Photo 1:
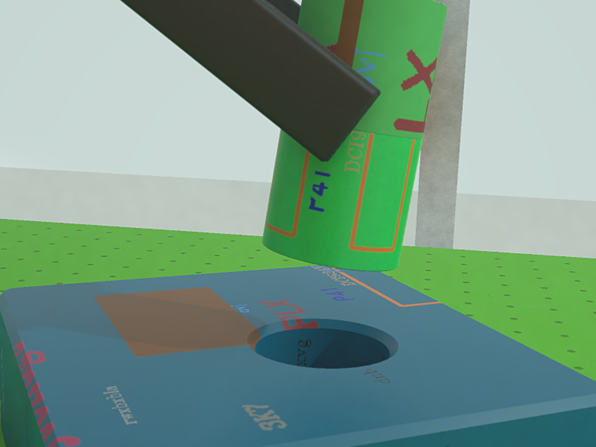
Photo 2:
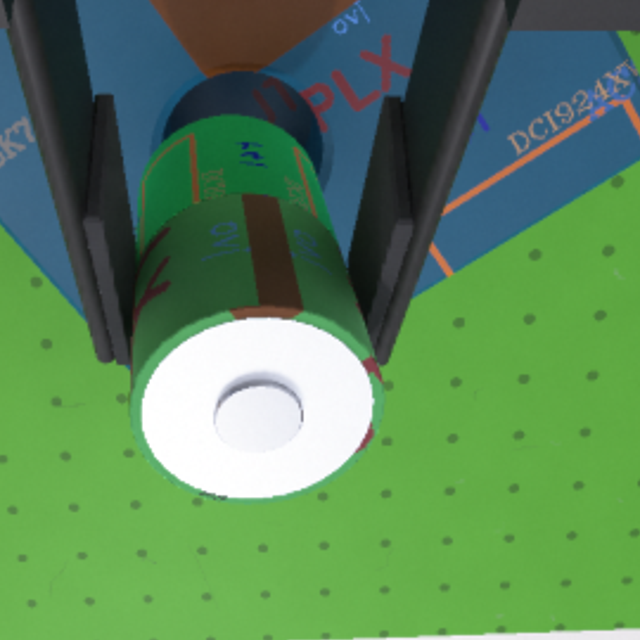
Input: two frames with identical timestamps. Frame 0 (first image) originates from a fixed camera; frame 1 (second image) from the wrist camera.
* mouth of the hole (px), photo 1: (322, 341)
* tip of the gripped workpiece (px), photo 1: (329, 254)
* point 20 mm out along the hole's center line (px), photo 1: (325, 263)
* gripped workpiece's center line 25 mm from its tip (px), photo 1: (348, 150)
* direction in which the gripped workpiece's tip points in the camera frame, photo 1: [-0.17, 0.97, 0.16]
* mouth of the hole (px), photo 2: (242, 155)
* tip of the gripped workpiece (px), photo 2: (228, 199)
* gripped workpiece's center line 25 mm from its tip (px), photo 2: (238, 269)
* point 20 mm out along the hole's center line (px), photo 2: (243, 187)
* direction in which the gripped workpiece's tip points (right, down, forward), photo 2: [-0.05, -0.55, 0.83]
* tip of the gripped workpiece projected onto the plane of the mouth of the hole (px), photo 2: (228, 161)
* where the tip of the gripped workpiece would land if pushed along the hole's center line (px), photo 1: (325, 345)
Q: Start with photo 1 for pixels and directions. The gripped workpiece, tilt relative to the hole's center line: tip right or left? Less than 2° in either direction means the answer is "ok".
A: left
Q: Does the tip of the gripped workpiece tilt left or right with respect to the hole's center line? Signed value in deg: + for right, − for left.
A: -8
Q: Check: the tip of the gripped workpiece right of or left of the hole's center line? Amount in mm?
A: 0.9 mm right
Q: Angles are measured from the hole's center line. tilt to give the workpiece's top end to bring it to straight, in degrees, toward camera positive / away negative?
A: +2°
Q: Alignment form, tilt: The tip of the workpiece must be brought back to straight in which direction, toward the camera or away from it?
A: The tip must be brought back 2° away from the camera.
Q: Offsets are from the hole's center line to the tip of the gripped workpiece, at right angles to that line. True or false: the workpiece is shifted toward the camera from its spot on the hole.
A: True
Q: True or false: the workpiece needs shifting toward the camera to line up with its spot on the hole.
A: False
